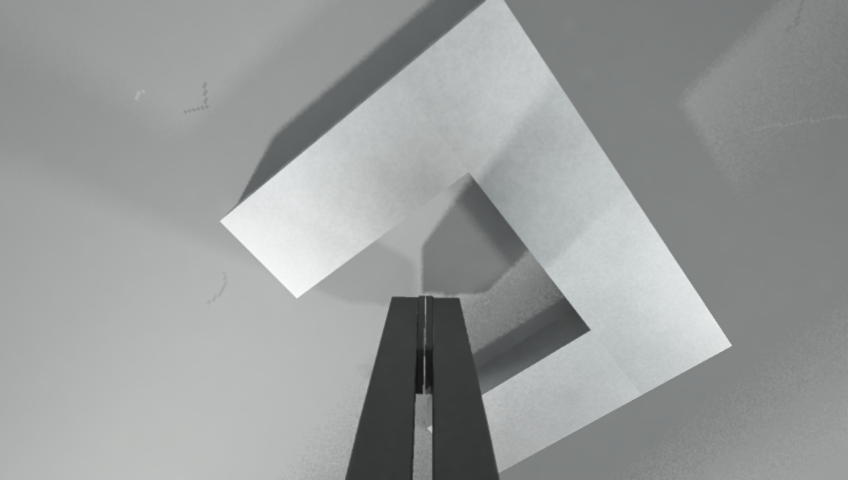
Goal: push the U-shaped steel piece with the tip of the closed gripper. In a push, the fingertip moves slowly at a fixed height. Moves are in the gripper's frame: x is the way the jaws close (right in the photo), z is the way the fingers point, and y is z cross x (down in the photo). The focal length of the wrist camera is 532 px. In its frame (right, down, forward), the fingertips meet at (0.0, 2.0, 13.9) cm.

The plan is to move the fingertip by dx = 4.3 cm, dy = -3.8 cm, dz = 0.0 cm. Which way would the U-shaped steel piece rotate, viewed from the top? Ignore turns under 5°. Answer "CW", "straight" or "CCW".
straight
